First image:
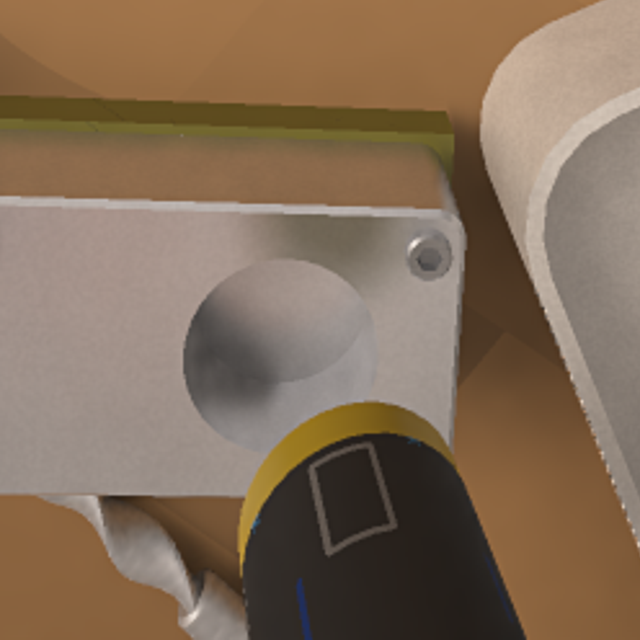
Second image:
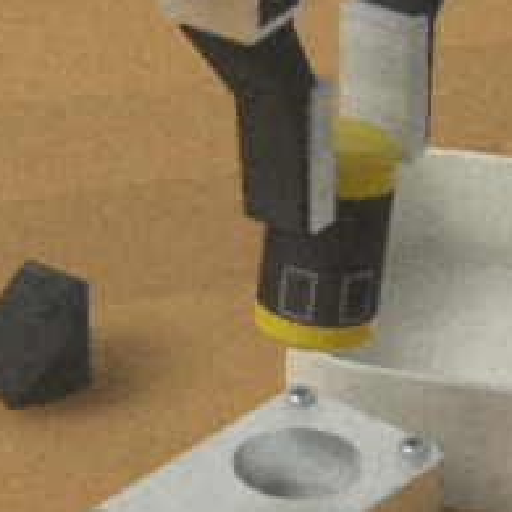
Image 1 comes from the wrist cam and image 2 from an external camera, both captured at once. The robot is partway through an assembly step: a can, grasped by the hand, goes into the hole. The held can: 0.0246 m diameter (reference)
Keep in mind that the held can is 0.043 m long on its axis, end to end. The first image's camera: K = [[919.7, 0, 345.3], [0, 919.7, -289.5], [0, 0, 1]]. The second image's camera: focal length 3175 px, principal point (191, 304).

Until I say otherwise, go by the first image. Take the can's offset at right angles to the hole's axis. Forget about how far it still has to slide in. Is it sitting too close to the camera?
Yes

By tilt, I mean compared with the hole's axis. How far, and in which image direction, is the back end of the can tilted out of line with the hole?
9° to the right

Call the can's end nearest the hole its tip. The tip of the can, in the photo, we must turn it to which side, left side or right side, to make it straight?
right

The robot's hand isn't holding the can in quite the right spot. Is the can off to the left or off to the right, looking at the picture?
It's off to the right.
